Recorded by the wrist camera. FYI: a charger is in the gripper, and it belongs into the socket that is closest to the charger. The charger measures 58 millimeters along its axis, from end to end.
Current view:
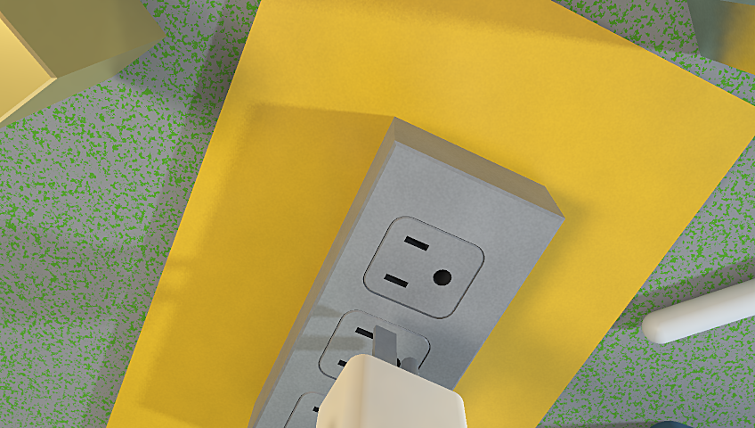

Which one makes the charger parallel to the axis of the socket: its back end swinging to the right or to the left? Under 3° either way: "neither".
neither
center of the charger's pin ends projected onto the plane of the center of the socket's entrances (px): (390, 336)
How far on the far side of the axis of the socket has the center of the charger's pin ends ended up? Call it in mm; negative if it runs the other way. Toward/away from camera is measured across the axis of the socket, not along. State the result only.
-7
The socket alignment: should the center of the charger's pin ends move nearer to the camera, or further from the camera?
further
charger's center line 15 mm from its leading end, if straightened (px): (390, 391)
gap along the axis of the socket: 8 mm
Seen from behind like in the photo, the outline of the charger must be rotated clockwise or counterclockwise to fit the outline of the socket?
counterclockwise
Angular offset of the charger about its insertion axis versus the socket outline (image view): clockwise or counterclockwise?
clockwise
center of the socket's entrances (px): (373, 356)
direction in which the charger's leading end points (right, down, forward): [0.02, -0.42, 0.91]
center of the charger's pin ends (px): (390, 354)
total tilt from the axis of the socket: 0.7°
